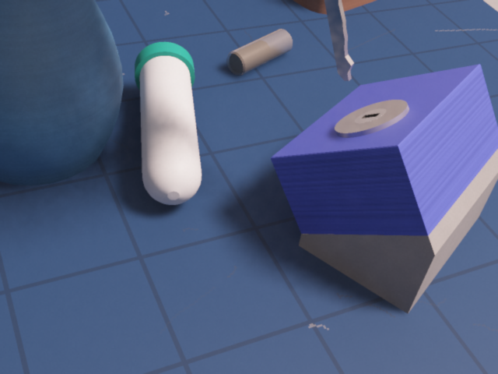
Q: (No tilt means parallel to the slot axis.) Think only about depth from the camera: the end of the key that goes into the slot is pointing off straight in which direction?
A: Away from the camera
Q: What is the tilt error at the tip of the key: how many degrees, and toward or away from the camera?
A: 11.1° away from the camera
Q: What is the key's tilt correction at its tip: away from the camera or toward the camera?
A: The tip needs 11.1° toward the camera.
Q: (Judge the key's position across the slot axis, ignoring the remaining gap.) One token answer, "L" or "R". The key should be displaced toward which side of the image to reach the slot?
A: R
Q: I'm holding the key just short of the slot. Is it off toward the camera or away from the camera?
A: It's off away from the camera.
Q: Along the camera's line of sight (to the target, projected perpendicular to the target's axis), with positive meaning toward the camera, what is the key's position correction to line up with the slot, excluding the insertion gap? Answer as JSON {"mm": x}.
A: {"mm": 2.5}
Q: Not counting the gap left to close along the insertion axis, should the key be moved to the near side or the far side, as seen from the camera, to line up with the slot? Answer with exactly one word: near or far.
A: near
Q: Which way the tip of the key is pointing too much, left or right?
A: It points too much to the left.
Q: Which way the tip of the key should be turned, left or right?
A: It should be turned to the right.
